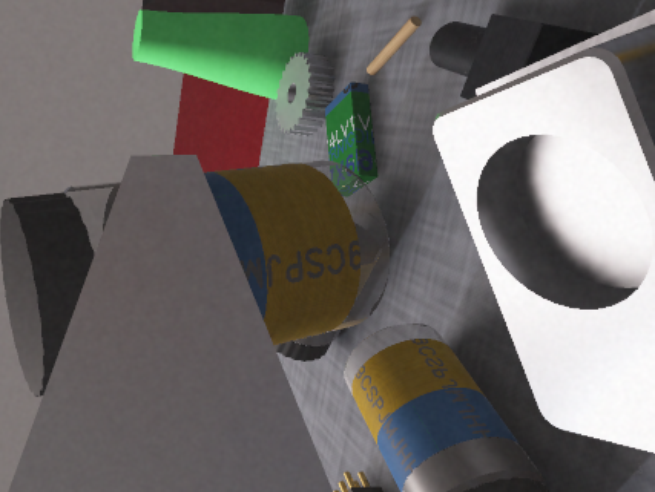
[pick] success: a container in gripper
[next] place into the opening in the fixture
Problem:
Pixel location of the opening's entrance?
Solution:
(552, 223)
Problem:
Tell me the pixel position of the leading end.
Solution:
(333, 243)
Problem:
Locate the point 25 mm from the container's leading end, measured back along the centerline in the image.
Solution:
(253, 256)
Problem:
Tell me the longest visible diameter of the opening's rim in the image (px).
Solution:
198
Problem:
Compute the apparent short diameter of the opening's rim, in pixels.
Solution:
150
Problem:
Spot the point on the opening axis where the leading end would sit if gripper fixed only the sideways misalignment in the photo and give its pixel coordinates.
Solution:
(397, 295)
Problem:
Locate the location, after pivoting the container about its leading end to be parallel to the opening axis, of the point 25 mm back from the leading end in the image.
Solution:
(252, 277)
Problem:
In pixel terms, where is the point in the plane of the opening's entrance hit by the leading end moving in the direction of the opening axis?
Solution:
(475, 183)
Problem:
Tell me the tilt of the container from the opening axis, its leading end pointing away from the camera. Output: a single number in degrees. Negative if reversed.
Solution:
+11.3
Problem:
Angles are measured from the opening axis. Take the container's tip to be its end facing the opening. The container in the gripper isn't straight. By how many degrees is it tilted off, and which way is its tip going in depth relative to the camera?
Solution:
11.3°, tip away from the camera
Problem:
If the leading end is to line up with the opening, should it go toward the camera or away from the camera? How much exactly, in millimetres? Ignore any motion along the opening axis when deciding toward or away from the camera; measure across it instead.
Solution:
16.5 mm toward
